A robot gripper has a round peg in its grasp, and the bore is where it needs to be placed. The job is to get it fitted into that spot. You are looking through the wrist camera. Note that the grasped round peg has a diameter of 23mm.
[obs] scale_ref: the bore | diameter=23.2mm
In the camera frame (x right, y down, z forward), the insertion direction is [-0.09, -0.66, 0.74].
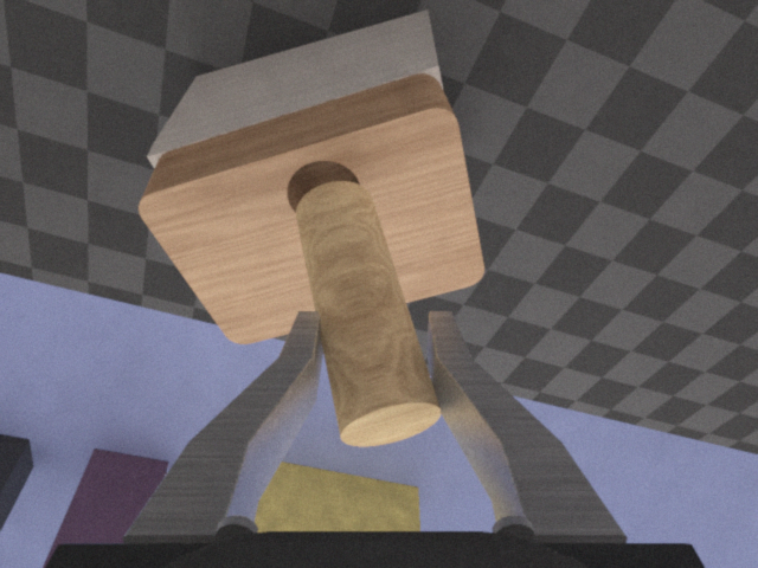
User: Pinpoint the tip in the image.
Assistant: (335, 210)
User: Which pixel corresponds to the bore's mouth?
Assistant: (324, 194)
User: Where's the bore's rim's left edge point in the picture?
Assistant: (287, 195)
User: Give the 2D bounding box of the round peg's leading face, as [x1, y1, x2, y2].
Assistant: [296, 181, 373, 236]
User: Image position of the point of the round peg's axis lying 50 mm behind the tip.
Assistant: (374, 359)
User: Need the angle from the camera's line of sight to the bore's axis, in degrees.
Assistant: 32.0°
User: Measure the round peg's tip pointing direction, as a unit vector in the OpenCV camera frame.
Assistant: [-0.23, -0.79, 0.56]
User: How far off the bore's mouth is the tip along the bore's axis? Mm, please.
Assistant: 13 mm
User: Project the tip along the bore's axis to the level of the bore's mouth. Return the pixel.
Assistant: (333, 187)
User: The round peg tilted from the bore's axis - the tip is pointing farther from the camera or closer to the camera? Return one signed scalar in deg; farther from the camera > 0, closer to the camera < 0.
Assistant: -12.6
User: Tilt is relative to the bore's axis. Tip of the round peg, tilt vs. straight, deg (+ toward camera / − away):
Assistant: 12.6°
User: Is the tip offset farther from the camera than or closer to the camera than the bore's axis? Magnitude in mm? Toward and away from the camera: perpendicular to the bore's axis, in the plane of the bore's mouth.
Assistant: Closer, 2 mm
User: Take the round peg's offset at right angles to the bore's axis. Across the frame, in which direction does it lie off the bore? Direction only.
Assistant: right
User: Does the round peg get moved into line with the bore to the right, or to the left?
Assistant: left
